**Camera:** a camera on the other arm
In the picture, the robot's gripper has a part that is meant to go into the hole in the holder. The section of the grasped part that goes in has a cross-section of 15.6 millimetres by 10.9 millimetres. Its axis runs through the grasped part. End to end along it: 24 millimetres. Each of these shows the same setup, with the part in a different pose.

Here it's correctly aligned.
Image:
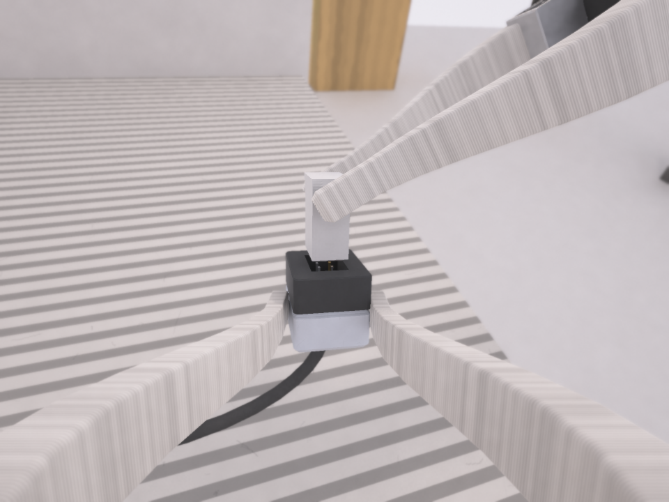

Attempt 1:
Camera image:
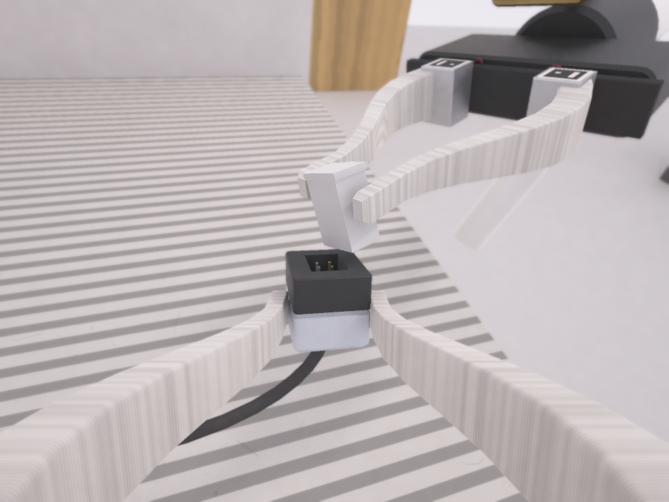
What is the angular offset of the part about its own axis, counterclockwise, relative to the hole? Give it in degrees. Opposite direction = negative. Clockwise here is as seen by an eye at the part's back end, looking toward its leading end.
23
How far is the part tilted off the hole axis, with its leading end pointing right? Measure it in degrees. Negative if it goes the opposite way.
15
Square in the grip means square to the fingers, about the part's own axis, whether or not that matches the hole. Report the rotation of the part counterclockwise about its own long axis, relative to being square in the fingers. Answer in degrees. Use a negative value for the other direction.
-9
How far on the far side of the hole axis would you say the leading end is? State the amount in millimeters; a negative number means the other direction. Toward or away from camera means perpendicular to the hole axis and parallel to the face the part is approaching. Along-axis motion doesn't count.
1.4

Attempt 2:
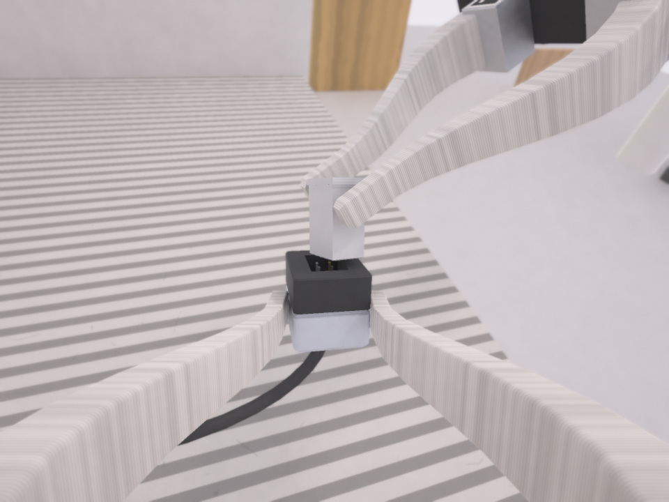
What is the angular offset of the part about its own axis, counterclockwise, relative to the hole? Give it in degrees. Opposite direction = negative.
18
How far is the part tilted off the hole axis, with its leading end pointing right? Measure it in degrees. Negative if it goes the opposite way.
2
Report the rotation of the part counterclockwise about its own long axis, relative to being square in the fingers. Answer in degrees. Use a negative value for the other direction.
-1
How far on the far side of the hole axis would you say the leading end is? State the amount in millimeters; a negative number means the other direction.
0.5

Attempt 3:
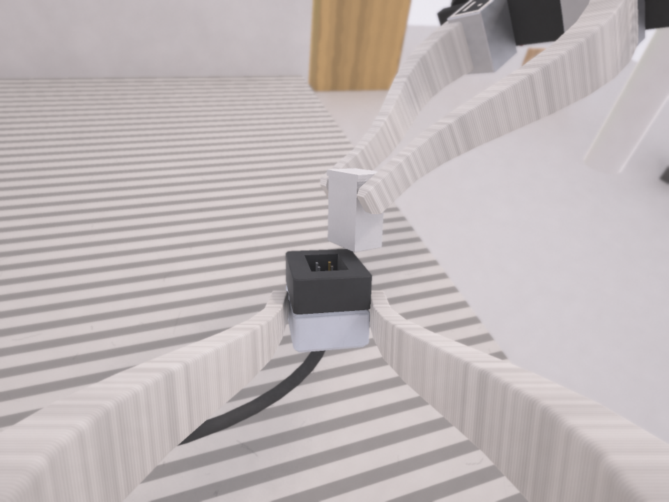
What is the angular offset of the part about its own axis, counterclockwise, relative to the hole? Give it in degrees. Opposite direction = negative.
22
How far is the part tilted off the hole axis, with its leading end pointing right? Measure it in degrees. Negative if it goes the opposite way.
0
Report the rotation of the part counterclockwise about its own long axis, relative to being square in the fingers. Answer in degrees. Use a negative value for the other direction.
0
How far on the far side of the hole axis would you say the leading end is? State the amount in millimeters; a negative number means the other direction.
9.1

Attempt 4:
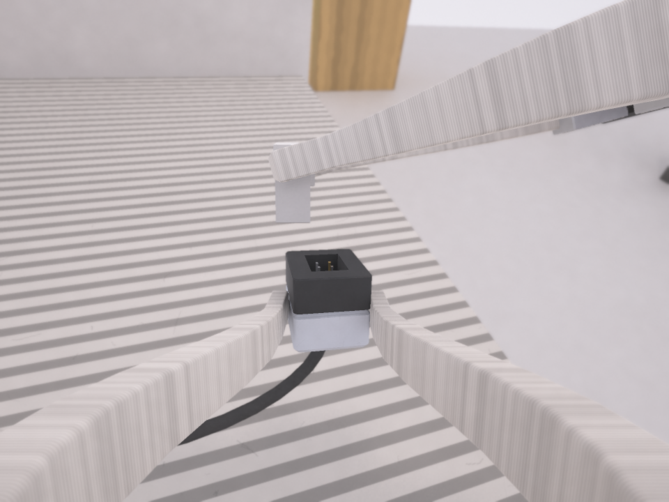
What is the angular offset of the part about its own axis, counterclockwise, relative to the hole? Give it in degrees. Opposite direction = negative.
-8
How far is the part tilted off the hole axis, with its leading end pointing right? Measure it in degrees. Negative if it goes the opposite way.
0
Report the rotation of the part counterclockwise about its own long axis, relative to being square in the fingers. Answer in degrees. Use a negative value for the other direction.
10
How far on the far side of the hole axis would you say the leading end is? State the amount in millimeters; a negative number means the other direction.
12.3

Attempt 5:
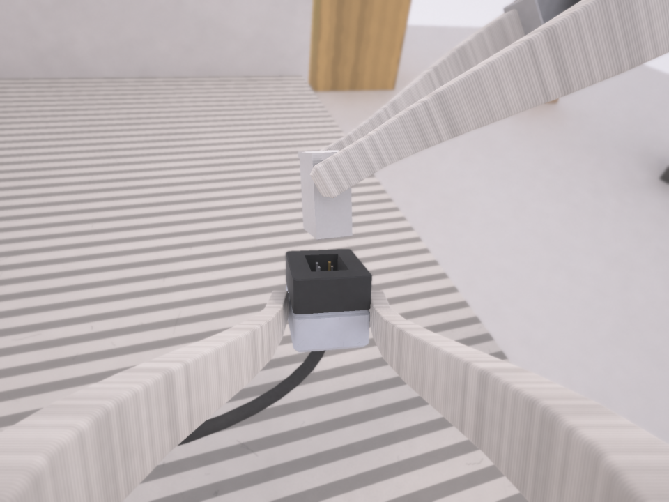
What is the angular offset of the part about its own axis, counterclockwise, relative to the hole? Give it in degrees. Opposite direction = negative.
6
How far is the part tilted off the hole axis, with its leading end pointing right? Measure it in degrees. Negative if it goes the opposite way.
3
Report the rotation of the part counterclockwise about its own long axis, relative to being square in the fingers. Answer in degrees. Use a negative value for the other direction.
5
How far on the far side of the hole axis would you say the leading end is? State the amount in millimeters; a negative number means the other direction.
-1.6

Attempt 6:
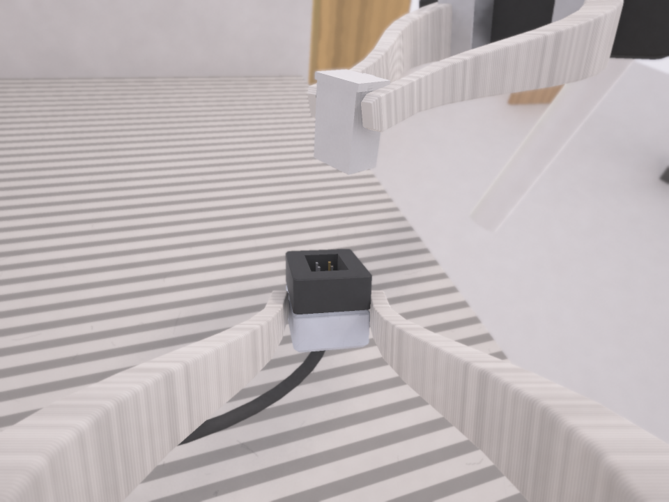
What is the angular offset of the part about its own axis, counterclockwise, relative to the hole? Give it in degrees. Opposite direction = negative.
30
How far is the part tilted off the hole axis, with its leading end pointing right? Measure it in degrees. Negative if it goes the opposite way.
-3
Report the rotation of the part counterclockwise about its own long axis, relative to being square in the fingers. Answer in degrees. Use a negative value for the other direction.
-4
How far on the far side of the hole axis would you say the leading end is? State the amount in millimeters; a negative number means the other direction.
1.1
